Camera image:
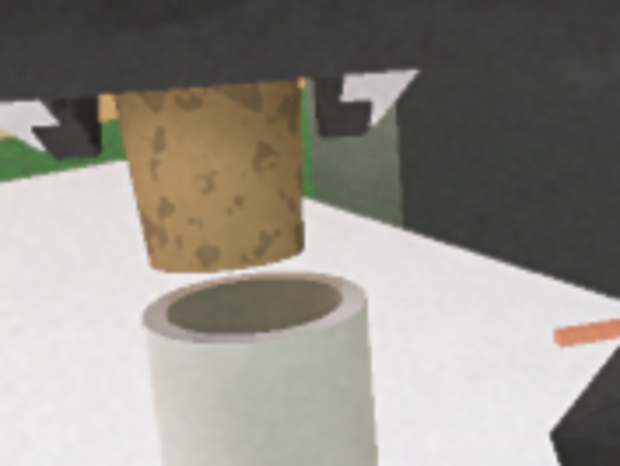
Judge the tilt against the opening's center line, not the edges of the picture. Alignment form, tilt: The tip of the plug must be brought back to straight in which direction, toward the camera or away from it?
The tip must be brought back 5° away from the camera.

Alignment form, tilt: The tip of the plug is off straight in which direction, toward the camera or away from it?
The tip is off straight by 5° toward the camera.

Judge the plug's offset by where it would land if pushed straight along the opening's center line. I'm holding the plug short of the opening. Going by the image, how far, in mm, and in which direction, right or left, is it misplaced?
2.9 mm, left

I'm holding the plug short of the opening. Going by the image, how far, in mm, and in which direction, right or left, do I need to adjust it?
2.9 mm, right

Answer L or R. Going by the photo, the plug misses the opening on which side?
L
